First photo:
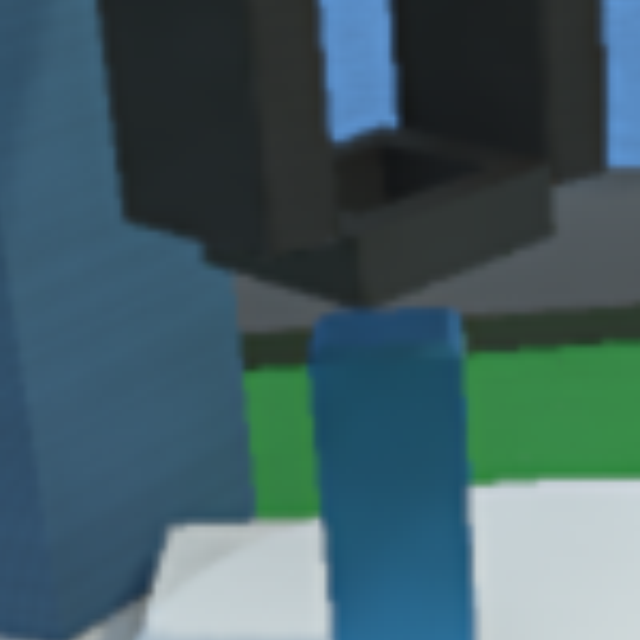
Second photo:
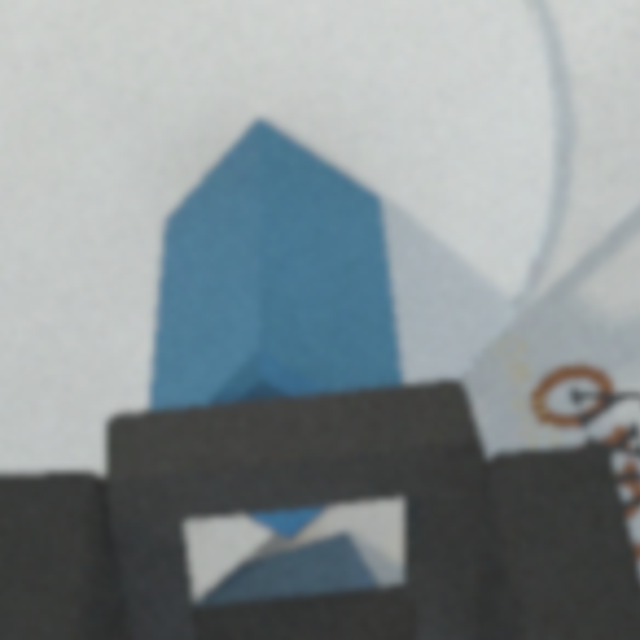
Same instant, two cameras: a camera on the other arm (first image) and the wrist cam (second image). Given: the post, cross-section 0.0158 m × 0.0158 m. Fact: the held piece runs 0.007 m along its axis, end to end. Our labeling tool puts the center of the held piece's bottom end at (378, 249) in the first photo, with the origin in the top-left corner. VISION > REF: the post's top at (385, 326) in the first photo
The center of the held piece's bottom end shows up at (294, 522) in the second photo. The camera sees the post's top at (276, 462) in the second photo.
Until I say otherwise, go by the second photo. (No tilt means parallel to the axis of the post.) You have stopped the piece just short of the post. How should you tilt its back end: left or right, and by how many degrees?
Left, 5°
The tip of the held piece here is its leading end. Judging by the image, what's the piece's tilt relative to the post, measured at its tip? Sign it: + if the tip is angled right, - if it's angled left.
-5°
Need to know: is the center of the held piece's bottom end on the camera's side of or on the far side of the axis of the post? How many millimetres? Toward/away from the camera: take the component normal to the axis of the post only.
1.5 mm to the camera's side
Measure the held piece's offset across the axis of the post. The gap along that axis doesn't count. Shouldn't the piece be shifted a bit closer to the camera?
No
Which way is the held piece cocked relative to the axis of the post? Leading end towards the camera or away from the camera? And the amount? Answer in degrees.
2 degrees away
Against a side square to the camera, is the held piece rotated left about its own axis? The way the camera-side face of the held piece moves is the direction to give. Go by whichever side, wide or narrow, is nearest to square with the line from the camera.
No
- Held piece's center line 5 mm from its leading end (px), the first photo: (372, 200)
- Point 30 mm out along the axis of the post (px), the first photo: (365, 20)
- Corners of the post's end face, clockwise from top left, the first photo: (326, 312), (448, 306), (448, 340), (320, 347)
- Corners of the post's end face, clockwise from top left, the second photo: (165, 472), (262, 379), (388, 451), (288, 537)
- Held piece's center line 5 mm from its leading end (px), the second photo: (301, 568)
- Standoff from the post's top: 8.4 mm
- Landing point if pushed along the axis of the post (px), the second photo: (292, 448)
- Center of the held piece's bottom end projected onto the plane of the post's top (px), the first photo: (384, 331)
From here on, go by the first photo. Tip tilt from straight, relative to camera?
4° away from the camera.
